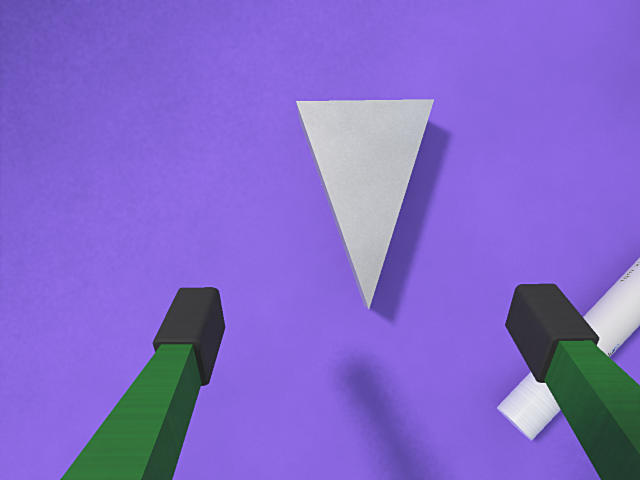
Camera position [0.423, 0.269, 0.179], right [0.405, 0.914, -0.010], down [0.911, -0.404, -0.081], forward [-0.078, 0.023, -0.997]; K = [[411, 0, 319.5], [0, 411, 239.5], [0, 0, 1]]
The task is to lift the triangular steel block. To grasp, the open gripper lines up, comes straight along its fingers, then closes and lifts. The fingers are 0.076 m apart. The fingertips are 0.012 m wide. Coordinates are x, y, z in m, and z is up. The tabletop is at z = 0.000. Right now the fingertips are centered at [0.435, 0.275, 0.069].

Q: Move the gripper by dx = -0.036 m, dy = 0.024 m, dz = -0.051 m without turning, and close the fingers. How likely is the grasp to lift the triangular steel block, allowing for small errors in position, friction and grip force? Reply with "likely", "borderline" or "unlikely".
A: borderline

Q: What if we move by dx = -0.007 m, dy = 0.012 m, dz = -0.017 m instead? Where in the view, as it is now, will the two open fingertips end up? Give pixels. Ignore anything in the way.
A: [264, 265] and [510, 262]
